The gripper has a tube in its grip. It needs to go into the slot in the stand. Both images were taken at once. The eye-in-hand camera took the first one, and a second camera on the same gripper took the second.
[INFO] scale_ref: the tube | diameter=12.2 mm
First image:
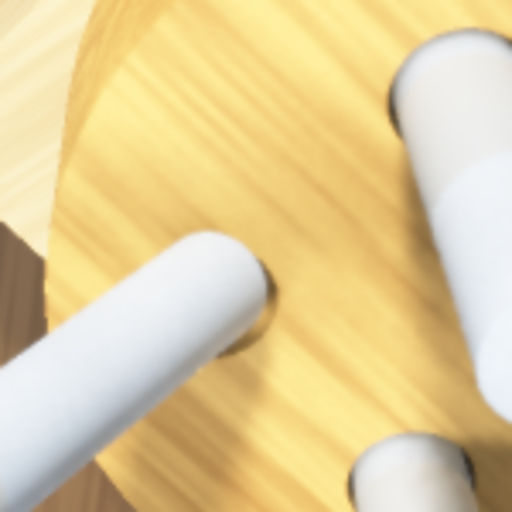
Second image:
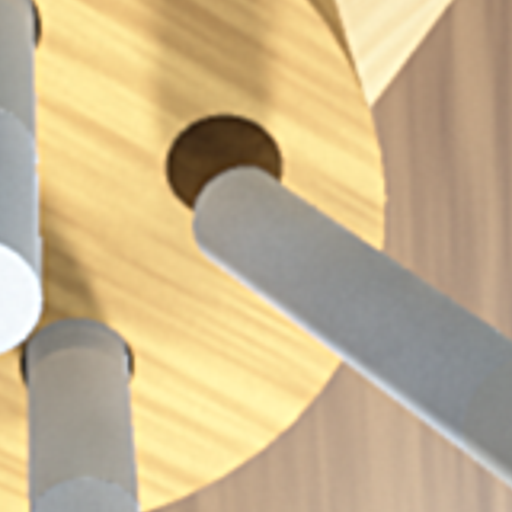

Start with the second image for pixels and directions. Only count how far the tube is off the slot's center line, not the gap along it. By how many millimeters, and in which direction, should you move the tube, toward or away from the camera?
4.1 mm toward the camera
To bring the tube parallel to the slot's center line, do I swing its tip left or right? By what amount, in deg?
26.3° right
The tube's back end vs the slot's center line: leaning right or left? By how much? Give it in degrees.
26.3° right
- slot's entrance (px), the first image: [212, 302]
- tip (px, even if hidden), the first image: [216, 283]
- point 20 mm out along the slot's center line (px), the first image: [216, 384]
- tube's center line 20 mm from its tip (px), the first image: [129, 350]
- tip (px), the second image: [233, 213]
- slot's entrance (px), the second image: [224, 167]
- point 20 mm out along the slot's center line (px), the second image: [238, 249]
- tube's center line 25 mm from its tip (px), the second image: [350, 296]
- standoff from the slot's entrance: 3.9 mm
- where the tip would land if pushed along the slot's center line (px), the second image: [230, 197]
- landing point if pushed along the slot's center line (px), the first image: [215, 268]
